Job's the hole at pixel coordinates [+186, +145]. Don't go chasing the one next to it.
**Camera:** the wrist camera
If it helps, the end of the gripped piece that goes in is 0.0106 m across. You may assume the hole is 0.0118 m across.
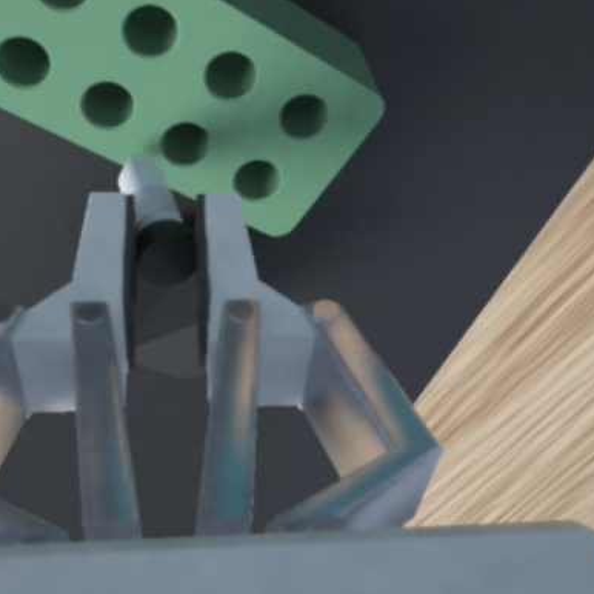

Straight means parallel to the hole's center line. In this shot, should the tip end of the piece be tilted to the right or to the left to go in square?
It should be tilted to the right.

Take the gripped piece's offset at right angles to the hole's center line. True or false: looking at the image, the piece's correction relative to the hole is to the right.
True

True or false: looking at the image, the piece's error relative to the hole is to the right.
False

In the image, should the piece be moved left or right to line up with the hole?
Right

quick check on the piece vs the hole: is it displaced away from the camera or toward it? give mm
away from the camera, 2 mm

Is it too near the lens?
No
